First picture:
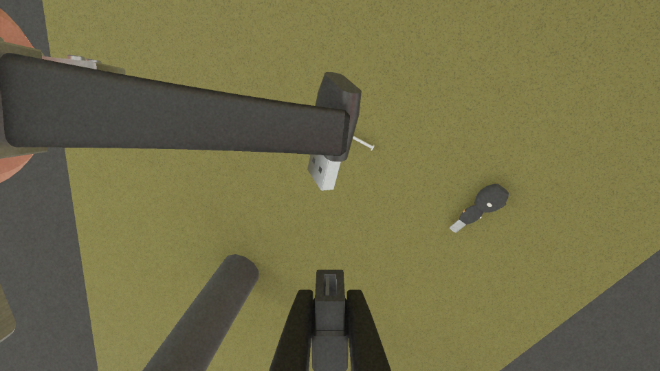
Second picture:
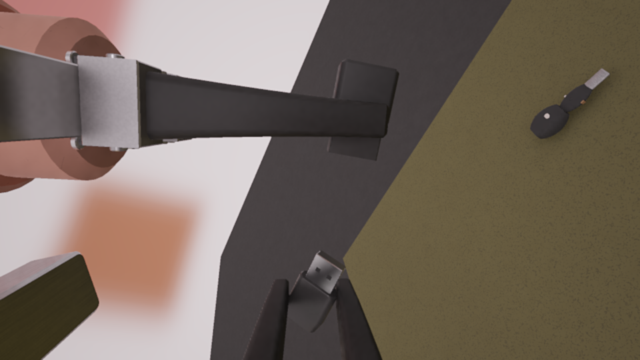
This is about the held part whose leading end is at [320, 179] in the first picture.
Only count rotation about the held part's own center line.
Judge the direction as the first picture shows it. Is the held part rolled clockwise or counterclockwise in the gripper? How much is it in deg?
counterclockwise, 28.1 degrees
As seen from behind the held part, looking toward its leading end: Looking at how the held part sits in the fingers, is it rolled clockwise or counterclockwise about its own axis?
counterclockwise
